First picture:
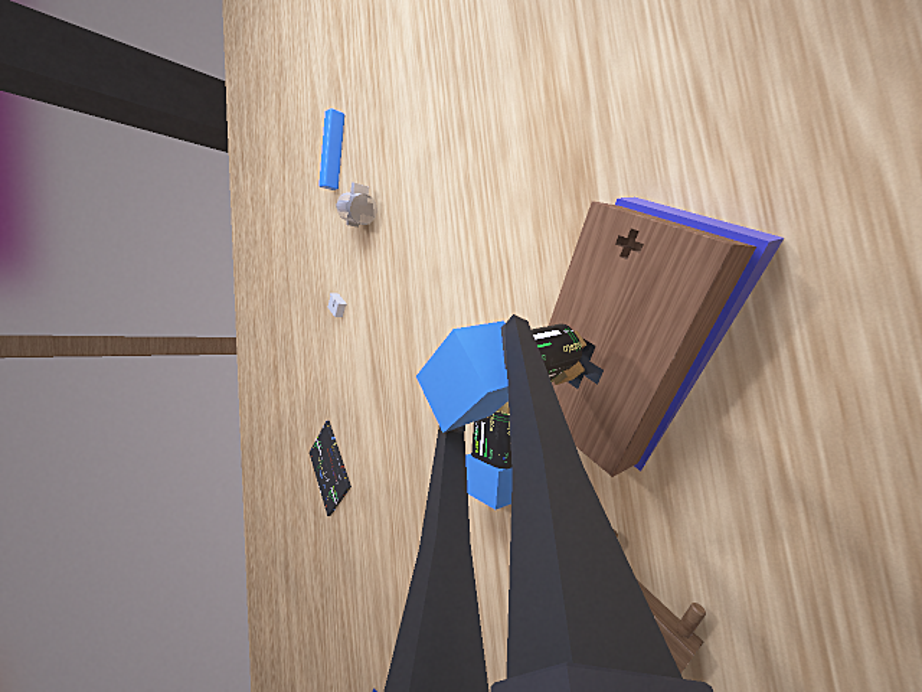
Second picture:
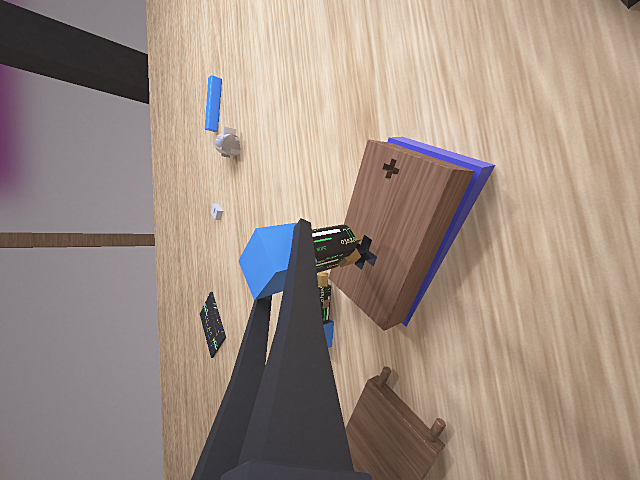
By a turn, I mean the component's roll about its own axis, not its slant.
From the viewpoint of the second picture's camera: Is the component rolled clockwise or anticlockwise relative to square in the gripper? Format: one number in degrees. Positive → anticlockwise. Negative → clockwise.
-6.0
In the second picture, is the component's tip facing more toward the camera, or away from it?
Away
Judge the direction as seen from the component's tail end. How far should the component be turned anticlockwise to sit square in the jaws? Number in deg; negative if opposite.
6.0
